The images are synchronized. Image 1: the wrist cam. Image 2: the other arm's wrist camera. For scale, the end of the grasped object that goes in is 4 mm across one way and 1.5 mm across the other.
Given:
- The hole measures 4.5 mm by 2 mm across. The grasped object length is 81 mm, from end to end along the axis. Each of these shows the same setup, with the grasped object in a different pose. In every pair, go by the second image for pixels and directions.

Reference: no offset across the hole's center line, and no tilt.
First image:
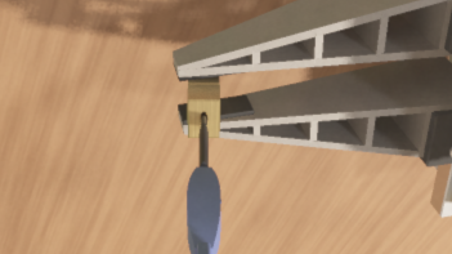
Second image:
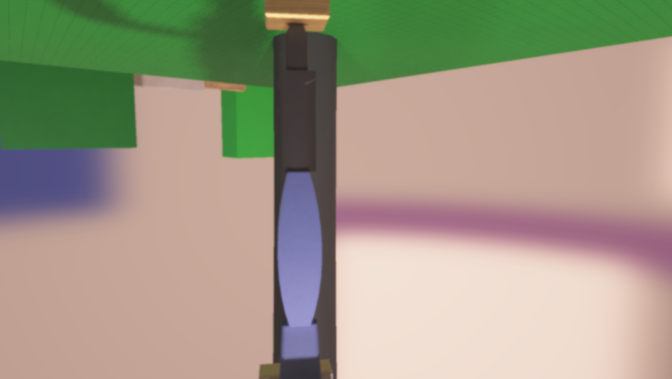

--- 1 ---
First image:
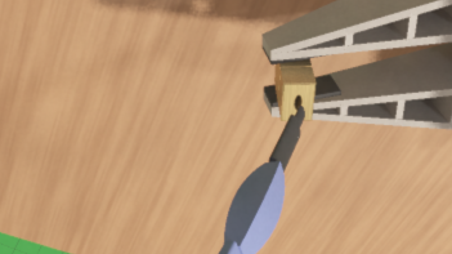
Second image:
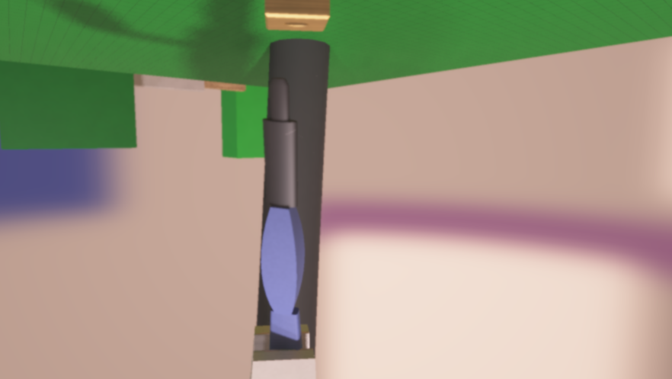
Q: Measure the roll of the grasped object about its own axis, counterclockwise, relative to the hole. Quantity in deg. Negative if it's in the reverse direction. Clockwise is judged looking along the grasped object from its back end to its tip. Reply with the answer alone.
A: +18

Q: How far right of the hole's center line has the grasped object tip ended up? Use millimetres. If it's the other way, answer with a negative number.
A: -3

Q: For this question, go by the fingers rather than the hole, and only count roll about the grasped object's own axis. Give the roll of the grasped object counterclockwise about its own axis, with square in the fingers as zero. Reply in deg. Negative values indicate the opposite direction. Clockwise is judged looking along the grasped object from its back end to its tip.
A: +20

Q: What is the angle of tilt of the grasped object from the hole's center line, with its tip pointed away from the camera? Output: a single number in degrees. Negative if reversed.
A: -20

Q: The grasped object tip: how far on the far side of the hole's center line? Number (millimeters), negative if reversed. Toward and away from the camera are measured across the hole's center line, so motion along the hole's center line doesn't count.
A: 0
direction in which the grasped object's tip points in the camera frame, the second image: [0.03, -0.90, -0.44]

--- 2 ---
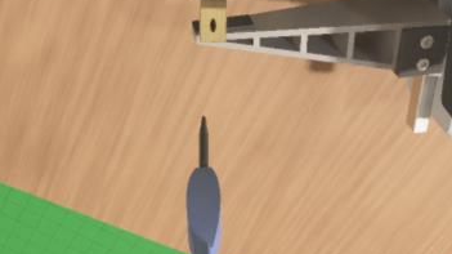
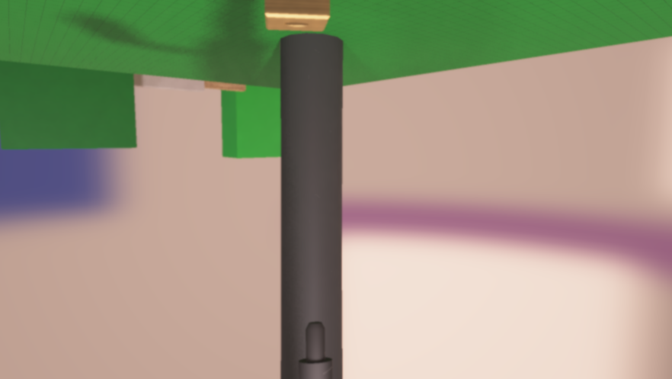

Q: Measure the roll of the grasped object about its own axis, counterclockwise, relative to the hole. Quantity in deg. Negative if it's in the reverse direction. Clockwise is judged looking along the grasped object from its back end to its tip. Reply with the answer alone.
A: +2

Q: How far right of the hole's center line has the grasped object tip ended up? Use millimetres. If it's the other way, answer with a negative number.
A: +3

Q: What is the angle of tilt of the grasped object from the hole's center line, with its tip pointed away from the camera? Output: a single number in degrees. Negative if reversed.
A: +1

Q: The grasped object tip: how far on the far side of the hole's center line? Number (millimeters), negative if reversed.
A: +2
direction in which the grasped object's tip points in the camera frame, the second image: [-0.01, -1.00, -0.08]

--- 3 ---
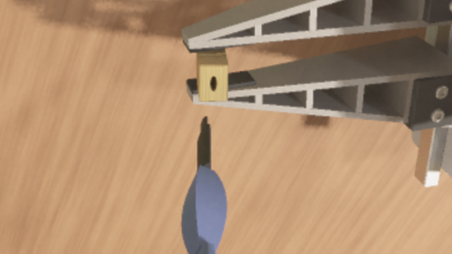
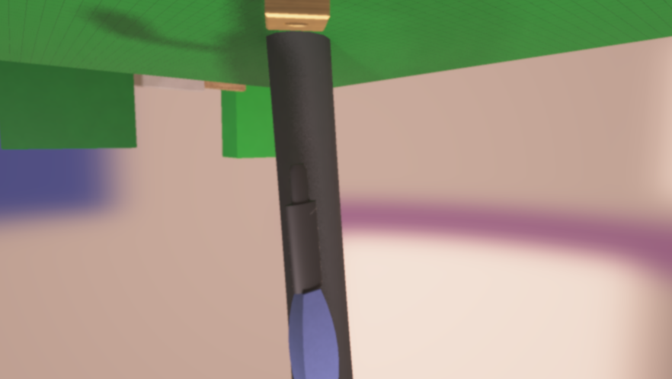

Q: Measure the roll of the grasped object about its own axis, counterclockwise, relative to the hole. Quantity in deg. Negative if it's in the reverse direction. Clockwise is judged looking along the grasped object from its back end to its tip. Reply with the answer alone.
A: -23

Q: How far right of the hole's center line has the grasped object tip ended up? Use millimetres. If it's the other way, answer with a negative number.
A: 0

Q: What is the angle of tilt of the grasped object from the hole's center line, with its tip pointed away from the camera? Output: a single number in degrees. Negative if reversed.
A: -3

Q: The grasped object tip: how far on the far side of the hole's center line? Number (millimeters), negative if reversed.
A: +4
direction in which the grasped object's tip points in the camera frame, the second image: [-0.07, -0.98, -0.16]

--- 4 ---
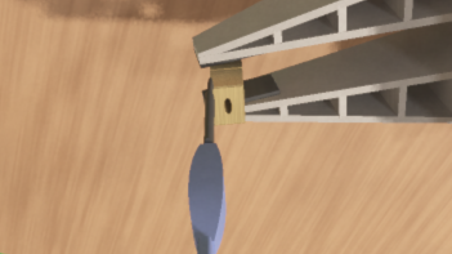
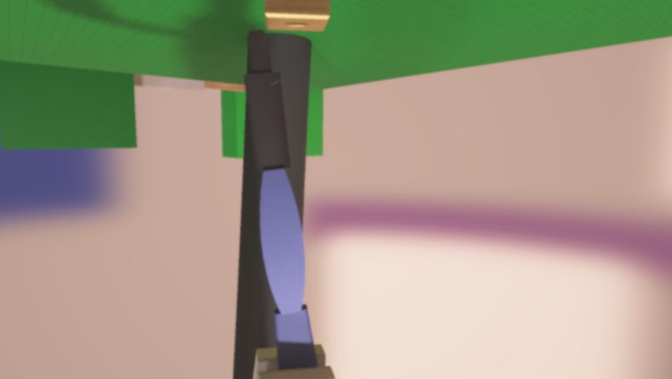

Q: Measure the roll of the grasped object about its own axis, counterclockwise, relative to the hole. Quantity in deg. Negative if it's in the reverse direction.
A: -1

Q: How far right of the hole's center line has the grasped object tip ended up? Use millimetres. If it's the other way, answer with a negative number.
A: -7

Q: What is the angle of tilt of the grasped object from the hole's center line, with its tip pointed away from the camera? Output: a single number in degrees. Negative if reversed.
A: -2

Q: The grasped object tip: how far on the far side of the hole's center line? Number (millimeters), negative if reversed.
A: +4
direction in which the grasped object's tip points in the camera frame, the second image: [-0.10, -0.98, -0.14]

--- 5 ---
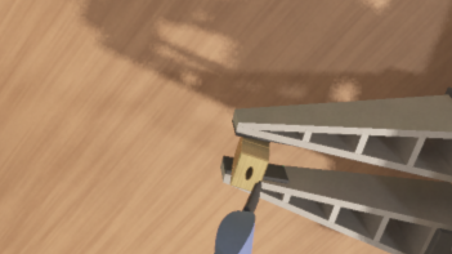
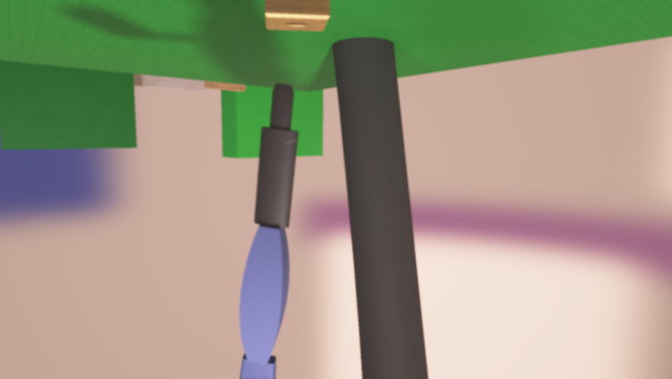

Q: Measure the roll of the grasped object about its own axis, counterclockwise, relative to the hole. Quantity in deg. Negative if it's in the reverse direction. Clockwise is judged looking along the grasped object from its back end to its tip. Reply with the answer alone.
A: +13

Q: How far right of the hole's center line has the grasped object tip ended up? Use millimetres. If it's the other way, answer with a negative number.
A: -2

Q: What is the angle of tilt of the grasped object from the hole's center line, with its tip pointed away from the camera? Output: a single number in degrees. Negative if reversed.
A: -8

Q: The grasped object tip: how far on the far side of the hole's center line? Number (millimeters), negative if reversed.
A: -3
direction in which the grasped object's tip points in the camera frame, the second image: [0.12, -0.97, -0.23]
